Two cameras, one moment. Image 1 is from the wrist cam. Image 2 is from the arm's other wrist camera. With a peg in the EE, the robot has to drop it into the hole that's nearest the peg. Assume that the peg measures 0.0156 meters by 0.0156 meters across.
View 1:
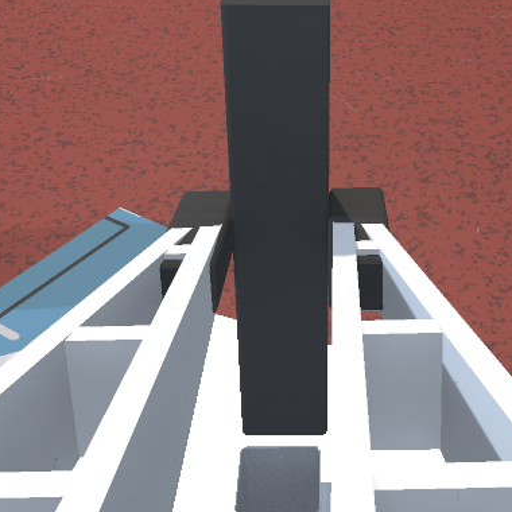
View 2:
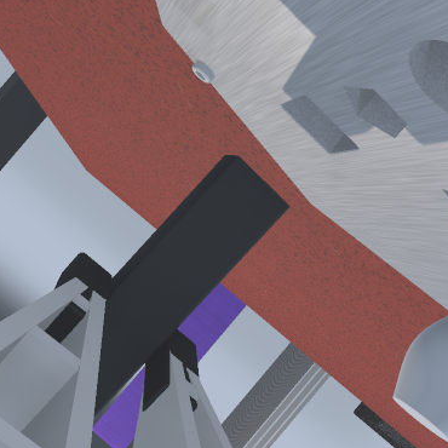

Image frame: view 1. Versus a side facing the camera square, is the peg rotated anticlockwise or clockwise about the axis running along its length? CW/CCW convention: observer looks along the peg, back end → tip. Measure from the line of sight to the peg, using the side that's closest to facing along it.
clockwise
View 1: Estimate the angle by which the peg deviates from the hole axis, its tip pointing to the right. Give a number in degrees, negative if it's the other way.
-2
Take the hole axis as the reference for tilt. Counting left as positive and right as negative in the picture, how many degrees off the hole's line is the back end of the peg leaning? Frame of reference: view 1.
-2°
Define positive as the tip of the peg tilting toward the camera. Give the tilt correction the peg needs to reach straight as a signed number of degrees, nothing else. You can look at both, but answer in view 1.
-5
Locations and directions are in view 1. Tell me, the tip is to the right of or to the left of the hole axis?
right
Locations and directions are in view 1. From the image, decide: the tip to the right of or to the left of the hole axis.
right
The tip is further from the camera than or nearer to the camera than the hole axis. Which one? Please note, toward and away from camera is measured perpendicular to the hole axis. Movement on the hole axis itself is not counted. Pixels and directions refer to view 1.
further
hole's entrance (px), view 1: (279, 478)
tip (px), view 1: (286, 405)
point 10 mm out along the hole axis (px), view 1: (276, 444)
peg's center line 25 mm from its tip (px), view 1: (283, 298)
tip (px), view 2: (256, 180)
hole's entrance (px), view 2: (317, 126)
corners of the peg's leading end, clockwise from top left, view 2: (223, 155), (238, 155), (291, 207), (272, 202)
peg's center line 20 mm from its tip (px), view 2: (193, 247)
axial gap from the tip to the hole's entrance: 0.017 m
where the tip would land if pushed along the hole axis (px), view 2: (305, 121)
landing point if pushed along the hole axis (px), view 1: (289, 464)
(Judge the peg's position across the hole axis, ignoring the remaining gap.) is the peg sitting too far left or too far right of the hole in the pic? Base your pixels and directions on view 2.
too far left
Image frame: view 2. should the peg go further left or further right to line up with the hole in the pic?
further right
